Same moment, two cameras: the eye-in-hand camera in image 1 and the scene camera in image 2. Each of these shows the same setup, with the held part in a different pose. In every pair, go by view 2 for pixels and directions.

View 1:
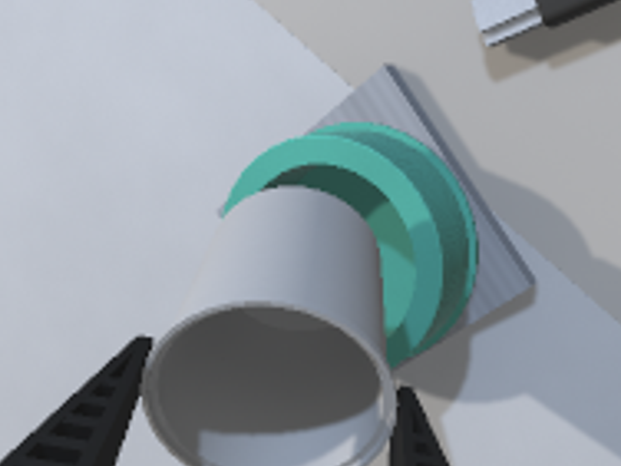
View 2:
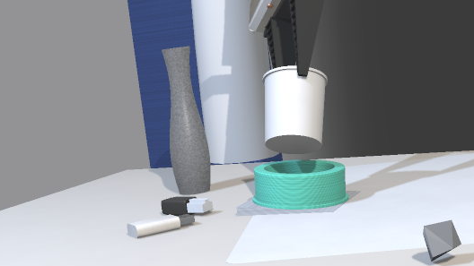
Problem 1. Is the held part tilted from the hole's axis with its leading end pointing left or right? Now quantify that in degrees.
3 degrees left
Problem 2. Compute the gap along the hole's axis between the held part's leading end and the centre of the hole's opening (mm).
16.4

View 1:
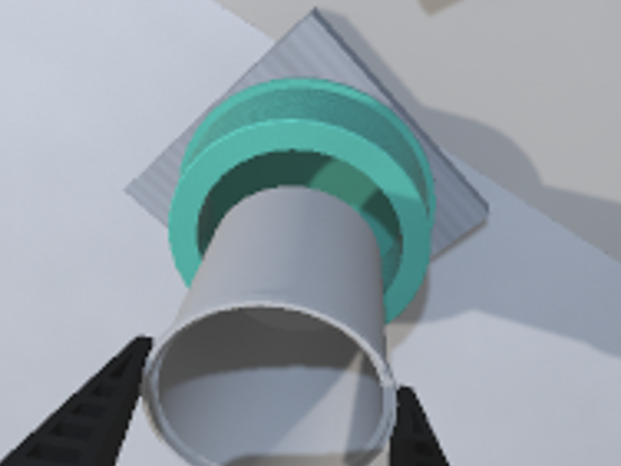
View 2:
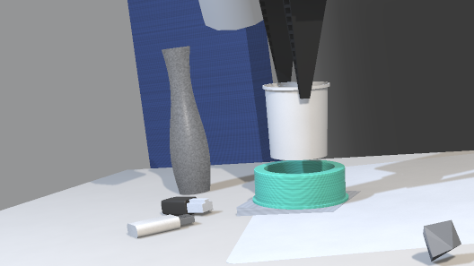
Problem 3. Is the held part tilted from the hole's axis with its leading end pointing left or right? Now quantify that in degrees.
0 degrees
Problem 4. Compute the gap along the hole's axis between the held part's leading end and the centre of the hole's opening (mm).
8.4

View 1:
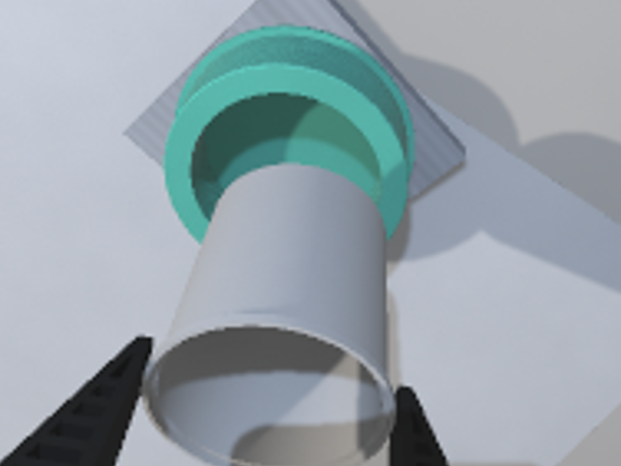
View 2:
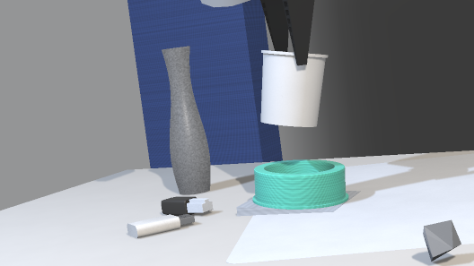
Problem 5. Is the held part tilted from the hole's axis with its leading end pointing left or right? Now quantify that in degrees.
7 degrees left
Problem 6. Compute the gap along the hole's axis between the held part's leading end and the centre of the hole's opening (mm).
31.1
